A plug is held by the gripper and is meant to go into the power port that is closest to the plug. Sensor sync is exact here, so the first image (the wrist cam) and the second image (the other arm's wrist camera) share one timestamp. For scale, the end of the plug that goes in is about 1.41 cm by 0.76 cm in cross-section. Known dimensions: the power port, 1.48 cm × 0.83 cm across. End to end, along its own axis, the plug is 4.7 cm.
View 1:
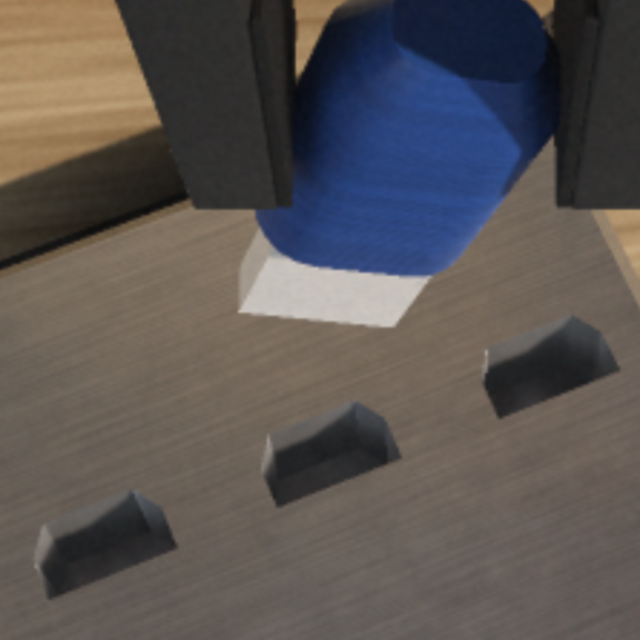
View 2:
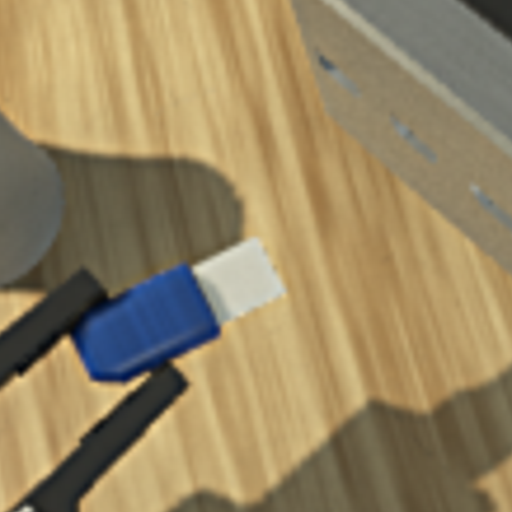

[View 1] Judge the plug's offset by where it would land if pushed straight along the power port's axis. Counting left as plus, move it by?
1.4 mm
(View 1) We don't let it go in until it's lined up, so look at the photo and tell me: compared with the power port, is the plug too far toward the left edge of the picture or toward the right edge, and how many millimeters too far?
Toward the right edge, 1.4 mm
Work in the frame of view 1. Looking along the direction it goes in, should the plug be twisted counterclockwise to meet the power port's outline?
Yes.
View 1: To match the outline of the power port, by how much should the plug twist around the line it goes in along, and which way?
Anticlockwise, 23°.
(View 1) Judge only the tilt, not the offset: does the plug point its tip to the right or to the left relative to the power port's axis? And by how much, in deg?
Left, 15 degrees
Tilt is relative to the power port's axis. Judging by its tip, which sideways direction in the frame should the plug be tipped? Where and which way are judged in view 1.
Right
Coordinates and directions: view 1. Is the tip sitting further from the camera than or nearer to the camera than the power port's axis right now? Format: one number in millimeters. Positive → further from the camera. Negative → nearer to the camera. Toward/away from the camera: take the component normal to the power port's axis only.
+1.4
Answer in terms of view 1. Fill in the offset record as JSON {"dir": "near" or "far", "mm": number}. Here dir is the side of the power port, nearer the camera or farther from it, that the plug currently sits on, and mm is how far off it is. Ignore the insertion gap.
{"dir": "far", "mm": 1.4}
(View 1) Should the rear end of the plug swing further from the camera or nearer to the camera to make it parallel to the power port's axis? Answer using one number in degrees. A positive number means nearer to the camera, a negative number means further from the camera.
-3
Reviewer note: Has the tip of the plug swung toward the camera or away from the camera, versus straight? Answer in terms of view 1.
The tip has swung 3° away from the camera.
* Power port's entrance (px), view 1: [326, 450]
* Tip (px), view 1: [316, 281]
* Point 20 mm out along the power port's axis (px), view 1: [316, 388]
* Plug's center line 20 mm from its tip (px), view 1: [371, 192]
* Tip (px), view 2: [270, 266]
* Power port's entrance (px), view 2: [415, 142]
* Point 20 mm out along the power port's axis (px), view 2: [351, 199]
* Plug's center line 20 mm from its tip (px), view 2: [190, 305]
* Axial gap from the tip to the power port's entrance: 43.7 mm
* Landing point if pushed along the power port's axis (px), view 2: [410, 140]
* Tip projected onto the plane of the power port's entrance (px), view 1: [336, 436]
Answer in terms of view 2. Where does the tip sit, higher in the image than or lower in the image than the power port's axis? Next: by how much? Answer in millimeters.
Higher, 1.1 mm
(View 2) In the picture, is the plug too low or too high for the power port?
It's too high in the picture.
